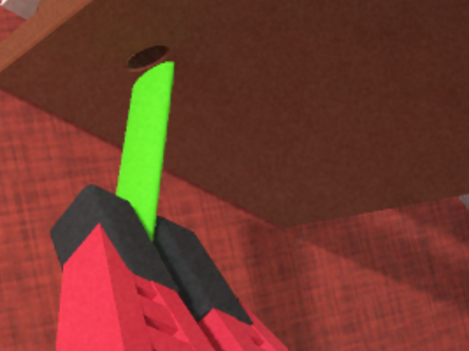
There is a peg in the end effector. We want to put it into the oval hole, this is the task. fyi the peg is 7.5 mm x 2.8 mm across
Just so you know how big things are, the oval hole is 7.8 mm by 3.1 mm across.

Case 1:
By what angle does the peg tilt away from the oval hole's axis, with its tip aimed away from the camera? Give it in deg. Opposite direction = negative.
12

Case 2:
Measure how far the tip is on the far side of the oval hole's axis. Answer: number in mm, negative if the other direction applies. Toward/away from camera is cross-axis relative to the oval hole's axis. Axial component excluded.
0

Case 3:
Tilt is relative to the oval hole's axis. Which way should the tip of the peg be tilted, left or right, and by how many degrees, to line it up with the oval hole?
Right, 4 degrees

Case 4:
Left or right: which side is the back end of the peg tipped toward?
Right

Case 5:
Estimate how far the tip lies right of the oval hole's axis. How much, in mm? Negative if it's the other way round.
1

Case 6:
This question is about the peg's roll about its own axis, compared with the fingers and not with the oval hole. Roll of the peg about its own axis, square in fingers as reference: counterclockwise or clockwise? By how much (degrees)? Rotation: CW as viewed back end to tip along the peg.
0°

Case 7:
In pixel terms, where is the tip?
[153, 75]

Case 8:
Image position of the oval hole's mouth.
[146, 59]

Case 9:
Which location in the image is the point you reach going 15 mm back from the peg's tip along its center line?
[141, 157]

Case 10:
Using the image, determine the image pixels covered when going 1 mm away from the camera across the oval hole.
4.1

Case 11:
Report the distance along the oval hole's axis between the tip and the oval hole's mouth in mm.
3 mm

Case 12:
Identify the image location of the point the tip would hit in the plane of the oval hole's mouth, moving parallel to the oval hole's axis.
[157, 59]
